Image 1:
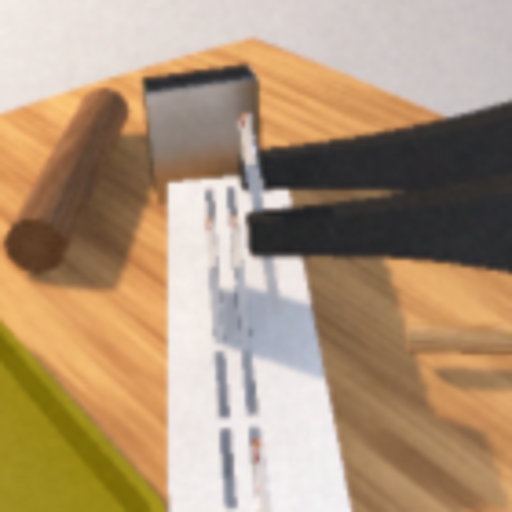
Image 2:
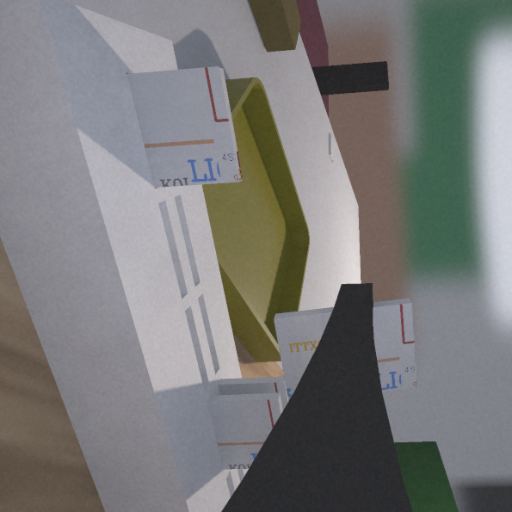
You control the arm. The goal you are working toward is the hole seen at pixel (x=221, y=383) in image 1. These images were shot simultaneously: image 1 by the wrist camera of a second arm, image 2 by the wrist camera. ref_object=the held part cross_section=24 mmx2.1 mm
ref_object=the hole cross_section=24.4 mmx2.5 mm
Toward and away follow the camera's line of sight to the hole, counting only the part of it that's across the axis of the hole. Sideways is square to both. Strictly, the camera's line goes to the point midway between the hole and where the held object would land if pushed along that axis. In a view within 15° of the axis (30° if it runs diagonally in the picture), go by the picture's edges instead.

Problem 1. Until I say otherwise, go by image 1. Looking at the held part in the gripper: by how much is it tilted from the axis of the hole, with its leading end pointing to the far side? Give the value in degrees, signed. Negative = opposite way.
1
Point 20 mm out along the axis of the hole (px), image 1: (214, 303)

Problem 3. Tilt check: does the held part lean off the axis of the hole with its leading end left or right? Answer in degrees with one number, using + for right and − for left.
6

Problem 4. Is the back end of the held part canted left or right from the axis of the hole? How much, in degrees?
Left, 6°
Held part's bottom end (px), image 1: (272, 281)
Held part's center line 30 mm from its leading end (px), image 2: (405, 344)
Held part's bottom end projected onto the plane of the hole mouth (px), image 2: (183, 364)
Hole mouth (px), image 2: (209, 335)

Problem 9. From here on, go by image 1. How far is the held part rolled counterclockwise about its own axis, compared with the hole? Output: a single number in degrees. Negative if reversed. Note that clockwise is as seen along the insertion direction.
0
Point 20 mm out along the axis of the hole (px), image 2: (280, 331)
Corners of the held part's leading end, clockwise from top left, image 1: (263, 253), (273, 251), (282, 313), (271, 315)
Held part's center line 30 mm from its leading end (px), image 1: (248, 147)
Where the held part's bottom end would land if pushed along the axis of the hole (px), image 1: (277, 380)
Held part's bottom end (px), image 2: (282, 360)
